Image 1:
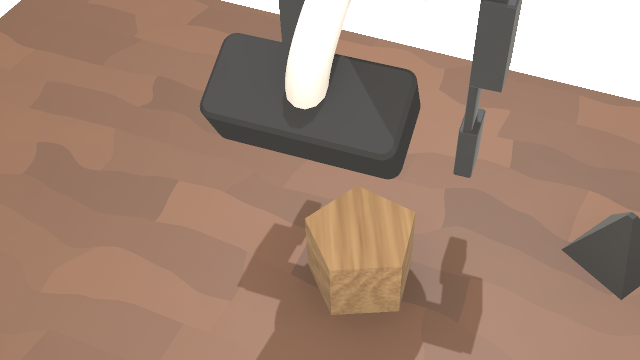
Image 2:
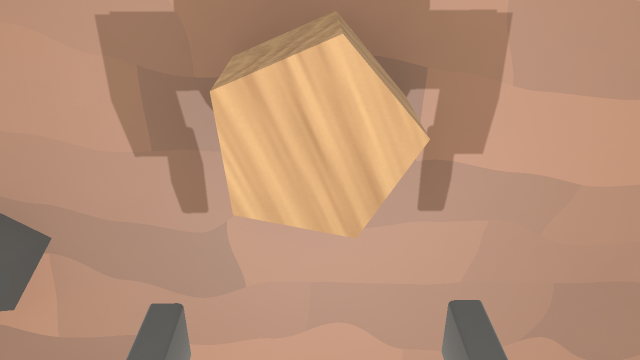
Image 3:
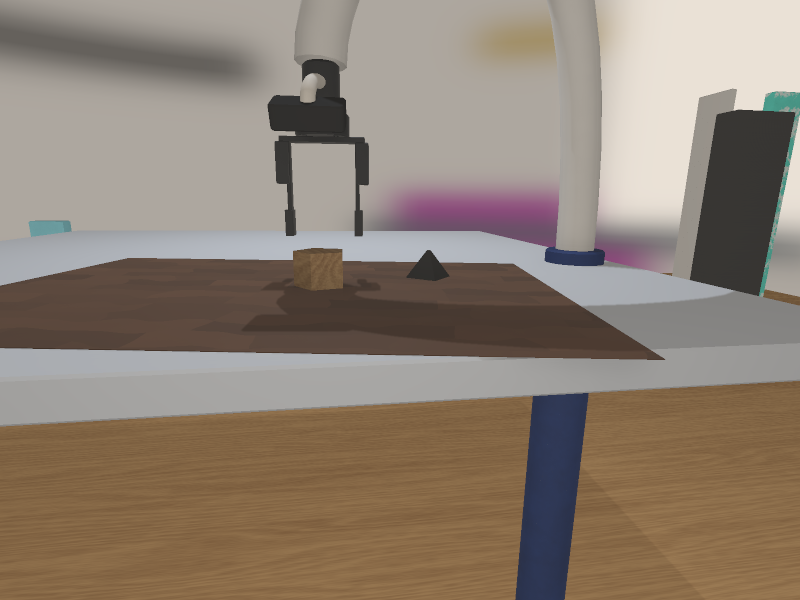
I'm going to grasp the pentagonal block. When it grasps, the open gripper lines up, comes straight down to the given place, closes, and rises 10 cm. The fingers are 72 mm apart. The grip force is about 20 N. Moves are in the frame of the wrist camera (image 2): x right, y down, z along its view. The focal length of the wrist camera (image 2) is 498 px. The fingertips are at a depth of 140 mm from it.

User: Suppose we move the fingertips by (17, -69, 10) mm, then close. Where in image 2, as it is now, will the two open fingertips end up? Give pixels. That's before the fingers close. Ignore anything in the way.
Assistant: (254, 91) and (492, 89)

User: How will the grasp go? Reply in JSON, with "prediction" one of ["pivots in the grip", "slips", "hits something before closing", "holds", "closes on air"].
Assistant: {"prediction": "hits something before closing"}
